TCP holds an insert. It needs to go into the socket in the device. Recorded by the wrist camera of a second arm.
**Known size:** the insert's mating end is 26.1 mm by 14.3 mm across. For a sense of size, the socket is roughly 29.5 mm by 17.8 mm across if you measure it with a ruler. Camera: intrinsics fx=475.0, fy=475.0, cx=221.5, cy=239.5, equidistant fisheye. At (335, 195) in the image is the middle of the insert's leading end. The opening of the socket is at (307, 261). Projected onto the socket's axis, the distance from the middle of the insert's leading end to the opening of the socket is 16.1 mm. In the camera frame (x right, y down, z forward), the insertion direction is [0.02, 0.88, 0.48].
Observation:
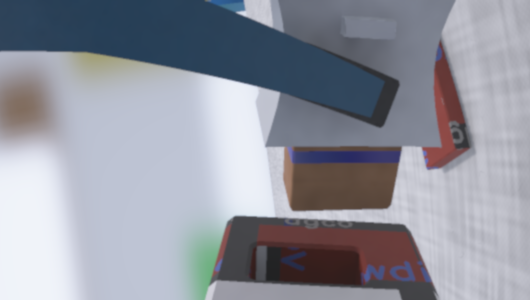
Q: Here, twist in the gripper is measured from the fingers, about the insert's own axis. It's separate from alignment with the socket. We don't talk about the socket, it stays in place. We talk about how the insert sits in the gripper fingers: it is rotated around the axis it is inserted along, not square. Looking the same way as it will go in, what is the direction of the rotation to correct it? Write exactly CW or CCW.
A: CCW

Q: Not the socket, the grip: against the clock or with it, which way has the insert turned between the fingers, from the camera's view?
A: with

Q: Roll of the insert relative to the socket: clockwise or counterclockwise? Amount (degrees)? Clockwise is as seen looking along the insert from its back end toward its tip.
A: counterclockwise, 8 degrees

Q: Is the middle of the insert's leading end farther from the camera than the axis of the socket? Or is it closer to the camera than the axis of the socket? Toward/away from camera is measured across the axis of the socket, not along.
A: farther

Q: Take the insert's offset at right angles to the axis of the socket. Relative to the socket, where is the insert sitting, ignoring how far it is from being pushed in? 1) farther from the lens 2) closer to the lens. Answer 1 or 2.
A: 1

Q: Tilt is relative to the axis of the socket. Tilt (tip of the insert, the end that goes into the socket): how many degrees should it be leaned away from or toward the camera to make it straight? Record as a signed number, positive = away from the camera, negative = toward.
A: -9°

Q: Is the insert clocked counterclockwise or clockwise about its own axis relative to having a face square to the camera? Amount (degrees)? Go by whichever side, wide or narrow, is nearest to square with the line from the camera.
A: counterclockwise, 16 degrees

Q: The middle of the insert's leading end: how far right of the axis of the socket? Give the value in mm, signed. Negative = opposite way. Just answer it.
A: 6
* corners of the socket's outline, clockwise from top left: (253, 242), (359, 247), (367, 283), (247, 277)
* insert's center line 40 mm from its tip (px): (350, 42)
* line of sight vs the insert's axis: 58 degrees
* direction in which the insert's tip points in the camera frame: [0.03, 0.79, 0.62]
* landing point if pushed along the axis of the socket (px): (330, 249)
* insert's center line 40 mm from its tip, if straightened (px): (346, 37)
